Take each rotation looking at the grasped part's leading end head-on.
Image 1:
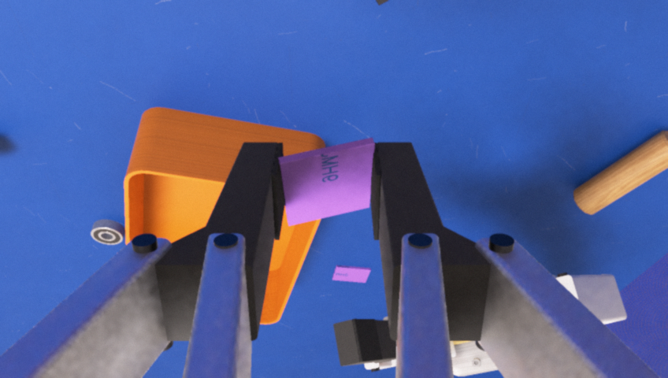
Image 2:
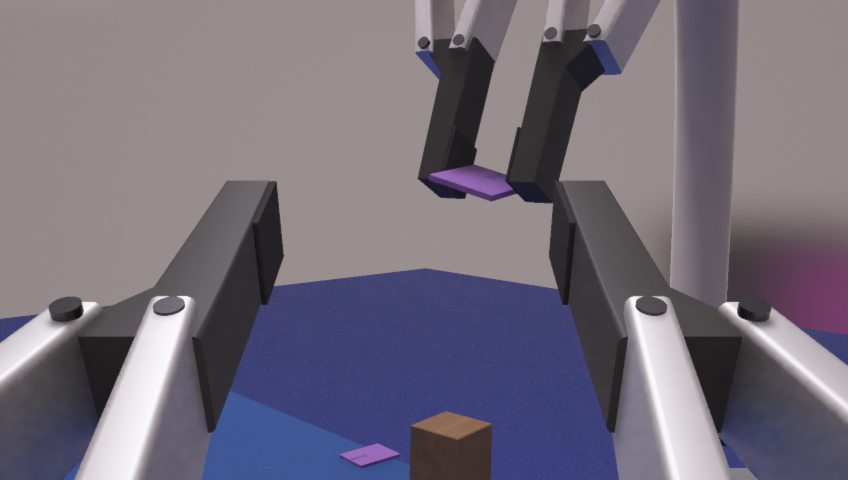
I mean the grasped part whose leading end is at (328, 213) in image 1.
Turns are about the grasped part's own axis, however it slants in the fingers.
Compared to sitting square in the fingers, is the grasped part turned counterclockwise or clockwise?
clockwise
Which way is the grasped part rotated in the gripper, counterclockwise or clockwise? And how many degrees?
clockwise, 15°
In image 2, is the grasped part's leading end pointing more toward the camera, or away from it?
toward
